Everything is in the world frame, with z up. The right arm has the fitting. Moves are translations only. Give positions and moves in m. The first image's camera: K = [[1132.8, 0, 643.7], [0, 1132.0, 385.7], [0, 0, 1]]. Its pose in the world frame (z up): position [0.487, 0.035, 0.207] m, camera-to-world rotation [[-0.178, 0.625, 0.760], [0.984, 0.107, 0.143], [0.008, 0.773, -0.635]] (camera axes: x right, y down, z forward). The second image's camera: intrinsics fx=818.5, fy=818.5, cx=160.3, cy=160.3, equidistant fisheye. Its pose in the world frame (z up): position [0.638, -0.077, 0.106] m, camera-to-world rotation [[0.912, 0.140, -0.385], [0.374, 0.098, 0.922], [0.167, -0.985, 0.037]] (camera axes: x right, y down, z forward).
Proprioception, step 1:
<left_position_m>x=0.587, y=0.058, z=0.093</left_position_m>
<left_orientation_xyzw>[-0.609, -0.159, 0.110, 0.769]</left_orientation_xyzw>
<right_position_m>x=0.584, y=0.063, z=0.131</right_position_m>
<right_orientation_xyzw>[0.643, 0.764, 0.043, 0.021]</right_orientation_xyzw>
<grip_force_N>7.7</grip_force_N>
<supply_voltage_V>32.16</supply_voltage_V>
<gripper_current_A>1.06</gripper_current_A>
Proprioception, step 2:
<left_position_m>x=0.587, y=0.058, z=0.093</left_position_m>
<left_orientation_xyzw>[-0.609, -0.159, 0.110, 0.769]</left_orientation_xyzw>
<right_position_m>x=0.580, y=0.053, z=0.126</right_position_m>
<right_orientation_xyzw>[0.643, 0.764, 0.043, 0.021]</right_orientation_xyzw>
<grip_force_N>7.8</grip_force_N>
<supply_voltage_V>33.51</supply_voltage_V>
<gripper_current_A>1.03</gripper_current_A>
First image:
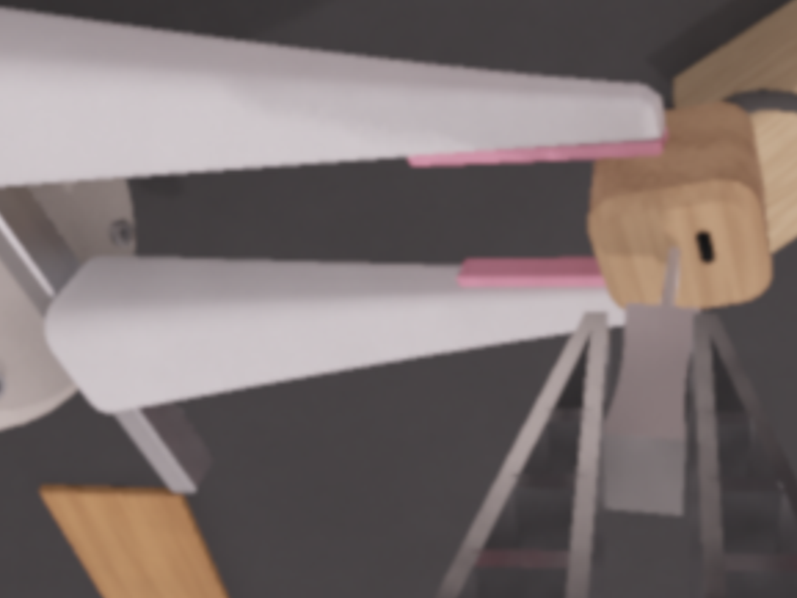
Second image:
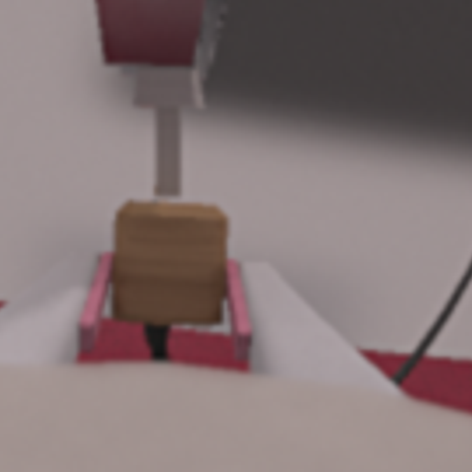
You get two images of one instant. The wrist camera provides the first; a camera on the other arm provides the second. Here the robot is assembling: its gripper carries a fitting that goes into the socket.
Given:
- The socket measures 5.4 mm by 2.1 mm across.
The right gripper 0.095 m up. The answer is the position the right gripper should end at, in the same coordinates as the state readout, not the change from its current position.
x=0.580, y=0.053, z=0.221
